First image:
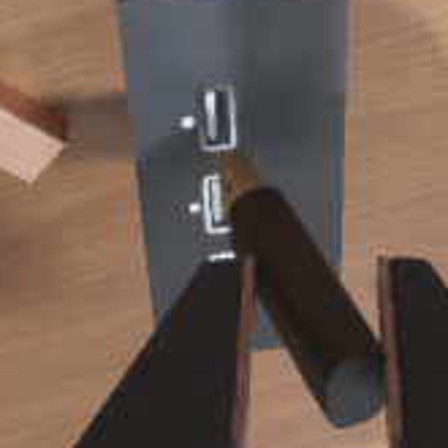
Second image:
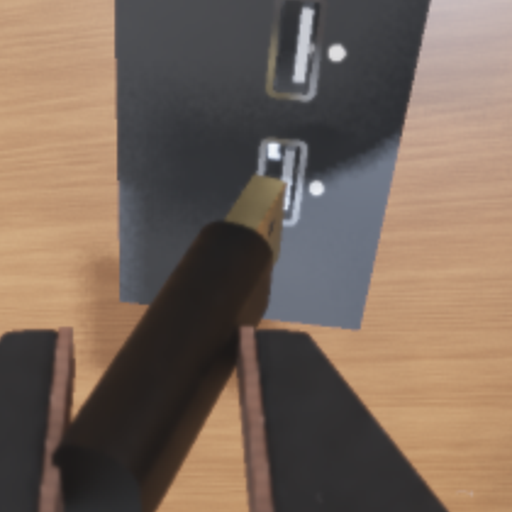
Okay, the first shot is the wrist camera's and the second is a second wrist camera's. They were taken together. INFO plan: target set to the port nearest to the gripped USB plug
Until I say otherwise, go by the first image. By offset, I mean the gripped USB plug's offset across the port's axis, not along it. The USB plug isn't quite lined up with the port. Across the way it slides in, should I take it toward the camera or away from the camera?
toward
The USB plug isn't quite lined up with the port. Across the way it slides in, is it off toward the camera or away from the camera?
away
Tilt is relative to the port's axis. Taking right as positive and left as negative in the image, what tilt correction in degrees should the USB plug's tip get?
14°
